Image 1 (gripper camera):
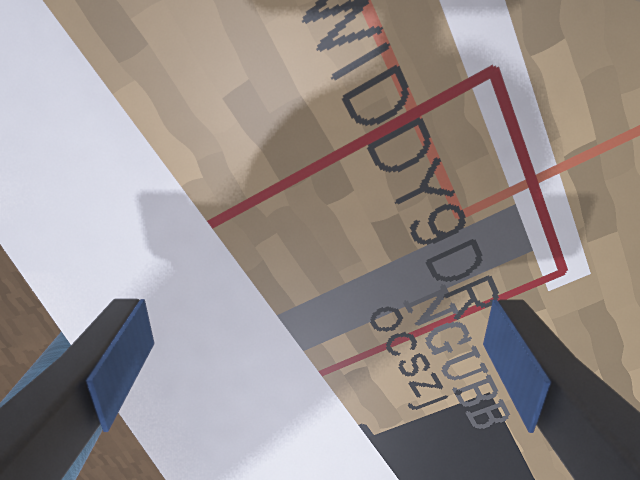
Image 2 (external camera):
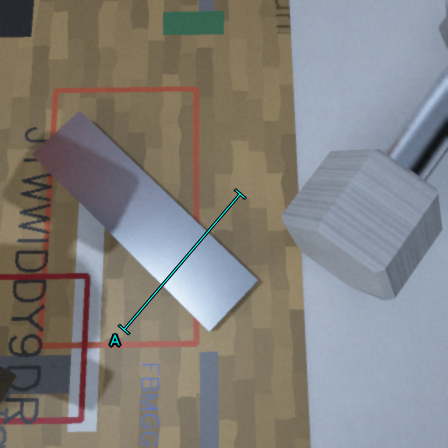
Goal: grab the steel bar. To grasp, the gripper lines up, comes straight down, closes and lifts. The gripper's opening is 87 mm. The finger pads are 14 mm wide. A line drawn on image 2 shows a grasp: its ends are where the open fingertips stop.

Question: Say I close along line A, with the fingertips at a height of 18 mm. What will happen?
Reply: The fingers miss it, and close on air.
